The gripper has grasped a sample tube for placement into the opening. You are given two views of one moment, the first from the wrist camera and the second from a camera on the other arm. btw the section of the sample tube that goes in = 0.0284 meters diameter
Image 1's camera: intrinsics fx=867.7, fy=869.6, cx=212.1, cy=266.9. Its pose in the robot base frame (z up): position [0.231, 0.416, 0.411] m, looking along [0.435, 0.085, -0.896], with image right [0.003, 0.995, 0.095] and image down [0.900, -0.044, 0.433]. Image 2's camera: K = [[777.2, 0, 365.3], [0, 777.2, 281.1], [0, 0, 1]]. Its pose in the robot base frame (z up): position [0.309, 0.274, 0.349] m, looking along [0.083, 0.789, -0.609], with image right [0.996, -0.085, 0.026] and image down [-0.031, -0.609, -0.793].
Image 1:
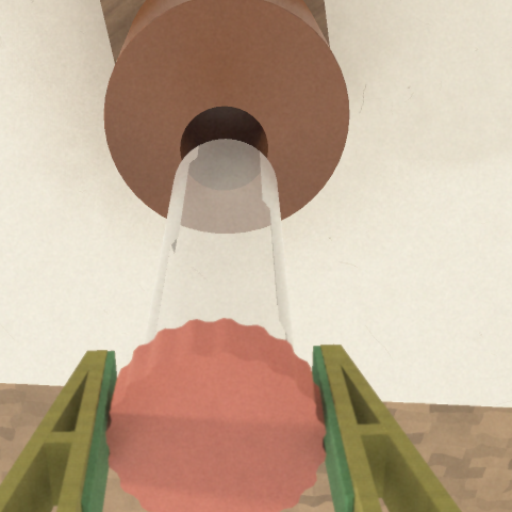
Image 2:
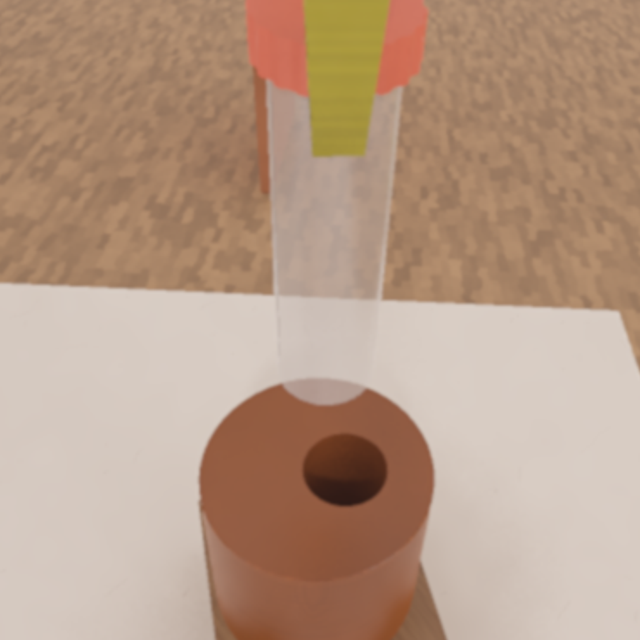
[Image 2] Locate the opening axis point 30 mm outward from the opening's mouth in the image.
(348, 415)

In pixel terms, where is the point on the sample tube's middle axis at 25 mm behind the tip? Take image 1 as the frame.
(223, 224)

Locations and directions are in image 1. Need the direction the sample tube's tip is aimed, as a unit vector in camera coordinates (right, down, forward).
[0.03, -0.45, 0.89]

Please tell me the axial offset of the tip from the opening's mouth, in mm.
53.5

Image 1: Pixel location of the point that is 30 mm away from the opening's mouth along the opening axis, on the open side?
(225, 182)

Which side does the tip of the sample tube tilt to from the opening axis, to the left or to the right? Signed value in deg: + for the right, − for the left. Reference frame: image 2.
0

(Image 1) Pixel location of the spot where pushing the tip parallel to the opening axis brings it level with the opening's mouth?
(223, 127)

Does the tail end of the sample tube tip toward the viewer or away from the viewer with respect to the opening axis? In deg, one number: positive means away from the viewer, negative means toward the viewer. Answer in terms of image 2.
-2

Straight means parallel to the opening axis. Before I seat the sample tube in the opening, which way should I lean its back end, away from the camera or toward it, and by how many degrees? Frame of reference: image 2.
Away from the camera, by 2 degrees.

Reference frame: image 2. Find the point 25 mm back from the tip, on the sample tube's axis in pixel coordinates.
(327, 309)

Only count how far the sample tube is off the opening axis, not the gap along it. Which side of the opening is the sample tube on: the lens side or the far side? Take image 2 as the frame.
the lens side

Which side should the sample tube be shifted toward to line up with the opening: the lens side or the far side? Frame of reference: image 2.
the far side

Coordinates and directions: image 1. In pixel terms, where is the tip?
(225, 187)

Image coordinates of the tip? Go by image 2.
(325, 367)

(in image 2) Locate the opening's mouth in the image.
(345, 468)

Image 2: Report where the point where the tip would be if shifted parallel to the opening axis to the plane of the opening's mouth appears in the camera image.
(323, 470)

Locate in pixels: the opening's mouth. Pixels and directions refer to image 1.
(224, 149)

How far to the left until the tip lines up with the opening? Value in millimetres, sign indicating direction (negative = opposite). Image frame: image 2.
-7.5

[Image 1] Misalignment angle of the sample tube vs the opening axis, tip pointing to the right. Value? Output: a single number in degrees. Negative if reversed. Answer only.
2
